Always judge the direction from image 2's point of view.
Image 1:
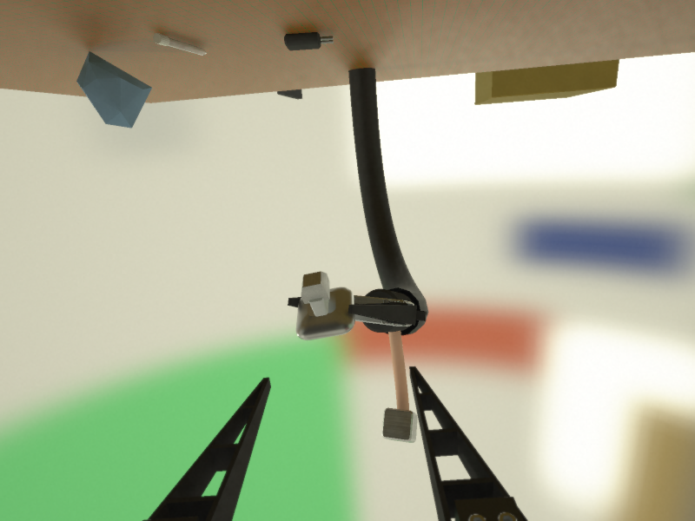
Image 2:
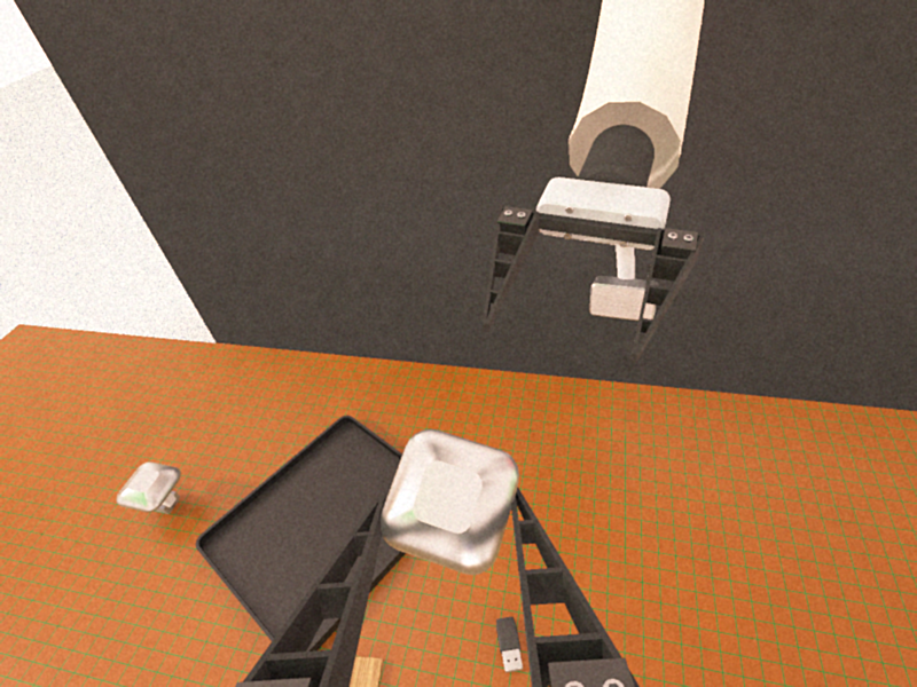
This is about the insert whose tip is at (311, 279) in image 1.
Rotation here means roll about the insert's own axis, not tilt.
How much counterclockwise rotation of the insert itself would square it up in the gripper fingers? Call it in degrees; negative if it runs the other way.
22
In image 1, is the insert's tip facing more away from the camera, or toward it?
Toward
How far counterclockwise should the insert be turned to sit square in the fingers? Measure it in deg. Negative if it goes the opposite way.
22
